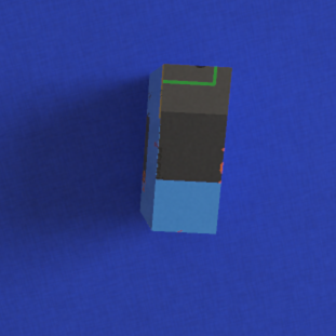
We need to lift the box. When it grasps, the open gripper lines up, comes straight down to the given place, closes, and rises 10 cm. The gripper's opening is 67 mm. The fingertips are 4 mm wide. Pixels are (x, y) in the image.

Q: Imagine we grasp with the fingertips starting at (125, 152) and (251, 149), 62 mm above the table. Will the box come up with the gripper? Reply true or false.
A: false
